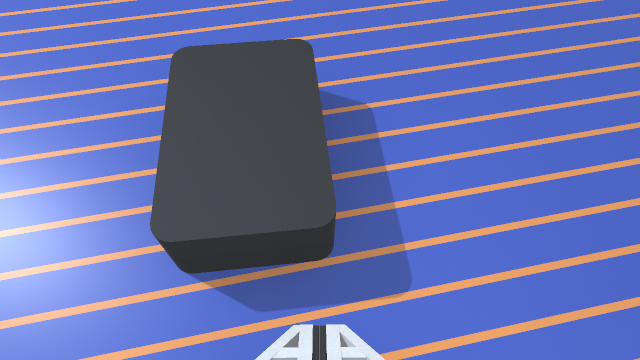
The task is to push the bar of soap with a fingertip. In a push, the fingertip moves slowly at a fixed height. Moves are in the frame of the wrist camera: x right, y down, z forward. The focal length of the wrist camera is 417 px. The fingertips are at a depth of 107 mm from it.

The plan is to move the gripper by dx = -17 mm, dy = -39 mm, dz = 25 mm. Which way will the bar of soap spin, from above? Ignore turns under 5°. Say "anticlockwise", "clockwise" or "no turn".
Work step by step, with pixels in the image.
The push goes from (319, 349) to (265, 195).
In the image, it goes mostly up.
The center of mass is at (248, 145).
The push's line passes through the center of mass.
Pushing up, through the center of mass, slides it with almost no turn.
Answer: no turn
